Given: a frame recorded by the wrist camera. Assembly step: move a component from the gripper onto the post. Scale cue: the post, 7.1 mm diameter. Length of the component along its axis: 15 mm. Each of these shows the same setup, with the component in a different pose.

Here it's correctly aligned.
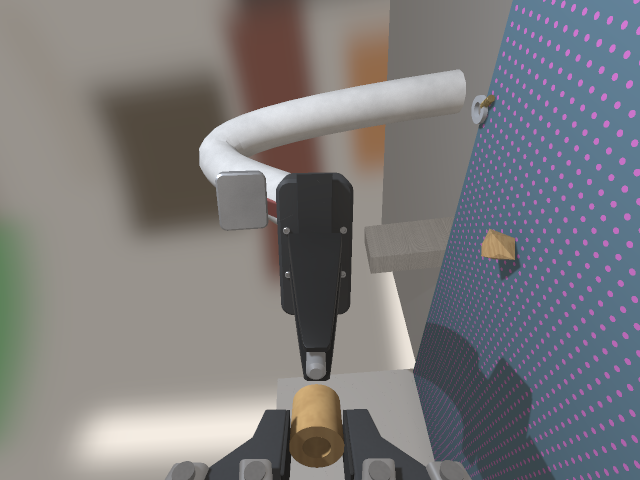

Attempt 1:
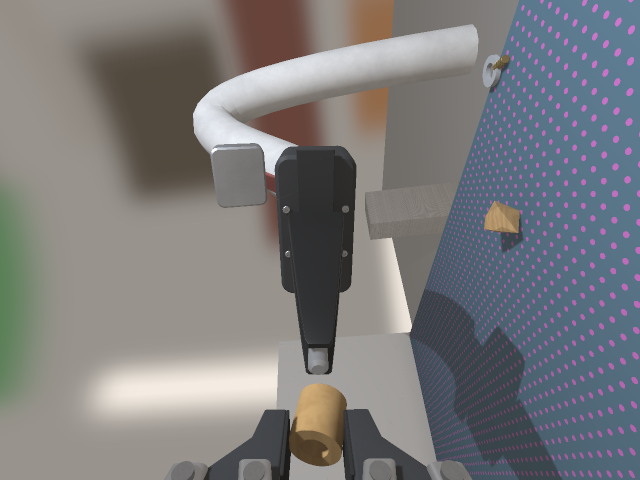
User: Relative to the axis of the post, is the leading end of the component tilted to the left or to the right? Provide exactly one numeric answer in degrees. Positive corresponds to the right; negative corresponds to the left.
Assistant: +11
